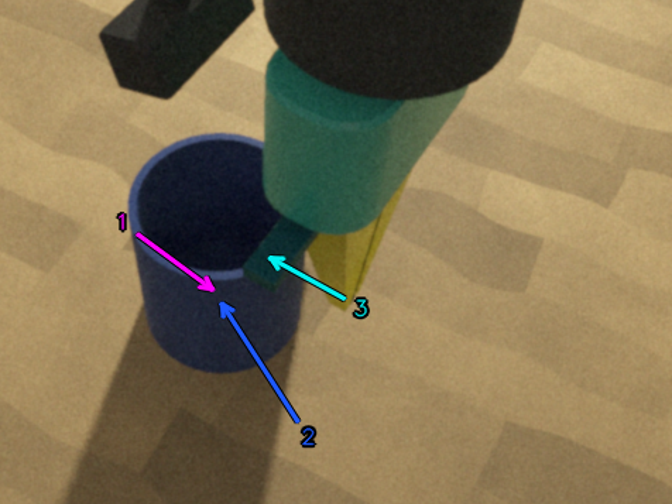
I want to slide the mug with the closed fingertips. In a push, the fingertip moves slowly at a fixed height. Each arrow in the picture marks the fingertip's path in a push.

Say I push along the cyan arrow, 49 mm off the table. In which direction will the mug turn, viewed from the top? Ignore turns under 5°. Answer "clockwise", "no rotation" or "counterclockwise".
no rotation
